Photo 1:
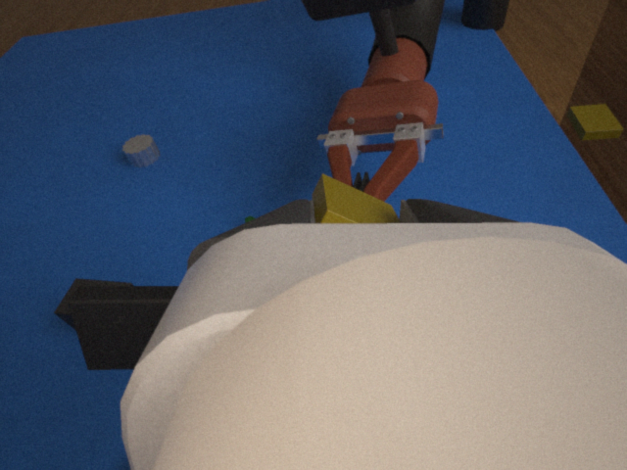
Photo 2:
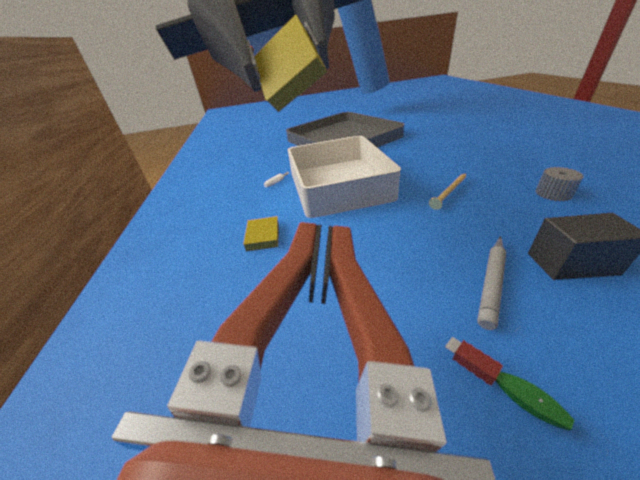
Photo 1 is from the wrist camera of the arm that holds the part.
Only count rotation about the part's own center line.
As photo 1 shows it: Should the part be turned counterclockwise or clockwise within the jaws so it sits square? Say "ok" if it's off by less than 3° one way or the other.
counterclockwise

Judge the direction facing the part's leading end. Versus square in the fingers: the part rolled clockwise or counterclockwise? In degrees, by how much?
25° counterclockwise

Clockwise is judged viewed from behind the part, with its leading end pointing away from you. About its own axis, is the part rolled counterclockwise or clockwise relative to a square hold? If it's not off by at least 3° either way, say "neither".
clockwise

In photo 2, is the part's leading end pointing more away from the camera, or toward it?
toward

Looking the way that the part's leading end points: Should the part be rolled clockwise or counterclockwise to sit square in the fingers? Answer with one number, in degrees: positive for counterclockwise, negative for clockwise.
25

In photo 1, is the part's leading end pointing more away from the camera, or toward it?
away
